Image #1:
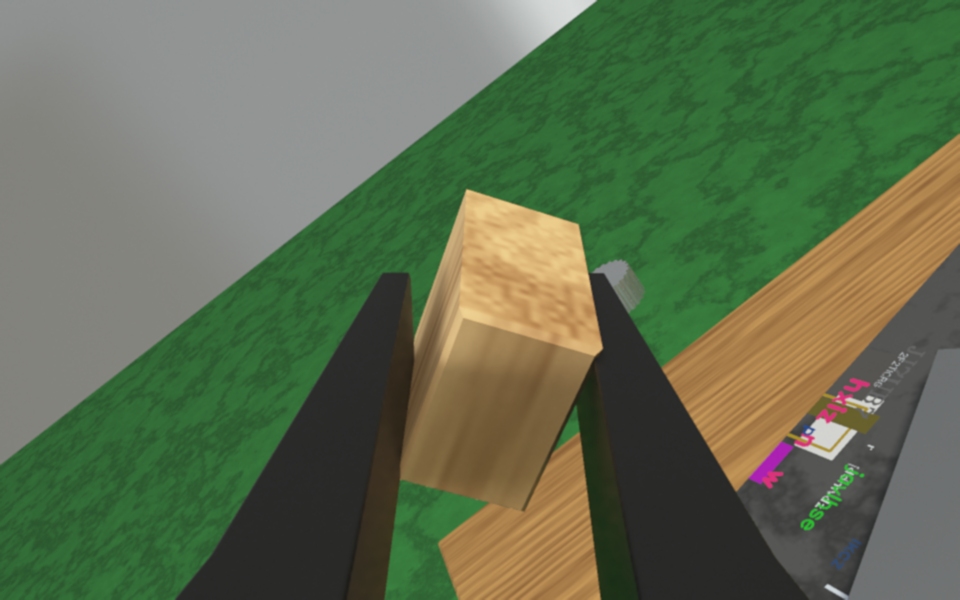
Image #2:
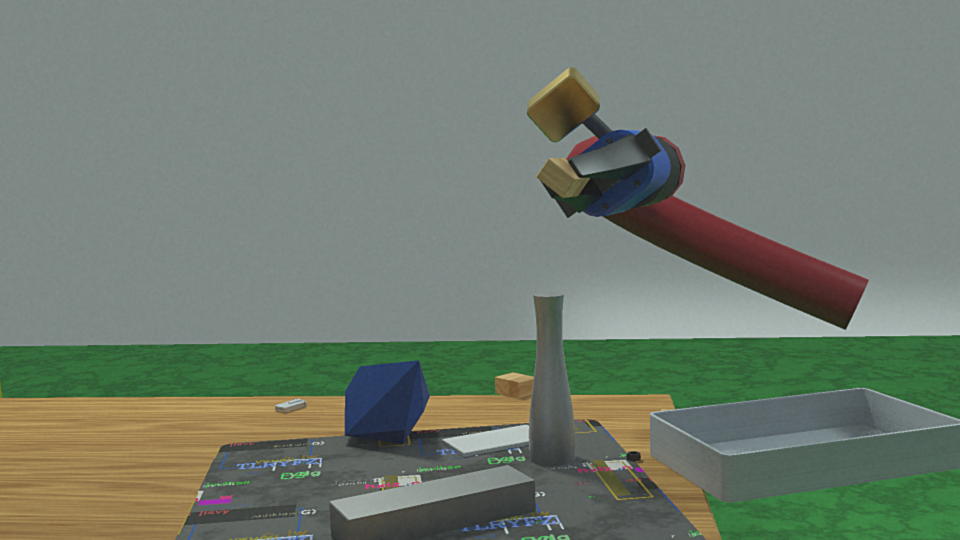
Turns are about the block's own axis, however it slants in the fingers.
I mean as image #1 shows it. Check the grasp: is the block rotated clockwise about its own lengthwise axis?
yes

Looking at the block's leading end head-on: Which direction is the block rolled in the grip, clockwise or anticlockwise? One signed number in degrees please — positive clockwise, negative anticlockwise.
-19

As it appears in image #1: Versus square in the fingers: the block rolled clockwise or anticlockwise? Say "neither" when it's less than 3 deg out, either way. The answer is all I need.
clockwise

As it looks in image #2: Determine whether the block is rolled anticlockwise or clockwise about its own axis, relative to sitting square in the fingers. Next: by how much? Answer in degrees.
19 deg anticlockwise
